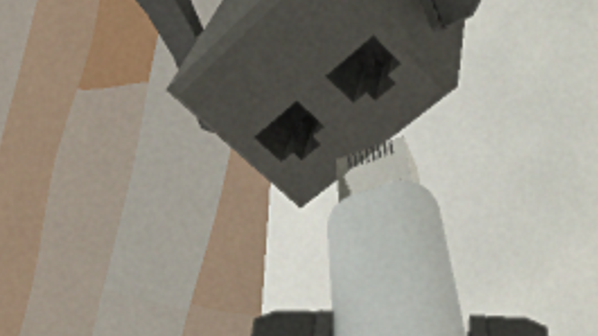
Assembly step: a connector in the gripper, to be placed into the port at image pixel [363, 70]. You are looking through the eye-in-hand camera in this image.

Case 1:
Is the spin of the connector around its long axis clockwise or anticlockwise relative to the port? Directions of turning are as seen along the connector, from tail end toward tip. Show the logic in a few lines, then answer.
Across its tip, its midline runs from [343, 175] to [410, 151]
Matched to the port, that would run from [351, 184] to [402, 141]
So it's rolled about 24° clockwise
Answer: clockwise
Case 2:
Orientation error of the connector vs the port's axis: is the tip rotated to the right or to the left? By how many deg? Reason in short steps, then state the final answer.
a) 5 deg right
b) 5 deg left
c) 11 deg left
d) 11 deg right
Tip at [376, 163]
30 mm back along its center line: [392, 285]
If it were straight, that would be at [350, 278]
The difference has a component of 42.5 px to the right
At about 7.31 px/mm, that's 42.5 / 7.31 = 5.8 mm
Its tail end leans asin(5.8 / 30) = 11° that way, so its tip points to the left
Answer: c
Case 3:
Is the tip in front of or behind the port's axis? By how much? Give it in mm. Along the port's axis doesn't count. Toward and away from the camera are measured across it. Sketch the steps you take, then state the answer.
Tip at [376, 163], port at [363, 70]
Gap along the axis ≈ 23.0 mm
Pushed straight in, it lands at [391, 96]
Its miss has a component of 17.9 px away from the viewer
Scale that way ≈ 5.0 px/mm
Offset = 17.9 / 5.0 = 3.6 mm
Answer: 3.6 mm behind
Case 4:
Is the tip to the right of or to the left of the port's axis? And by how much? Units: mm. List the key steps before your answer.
Tip at [376, 163], port at [363, 70]
Gap along the axis ≈ 23.0 mm
Pushed straight in, it lands at [391, 96]
Its miss has a component of 34.1 px to the right
Scale that way ≈ 5.61 px/mm
Offset = 34.1 / 5.61 = 6.1 mm
Answer: 6.1 mm right
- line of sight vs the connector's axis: 34 deg
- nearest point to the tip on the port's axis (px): [344, 135]
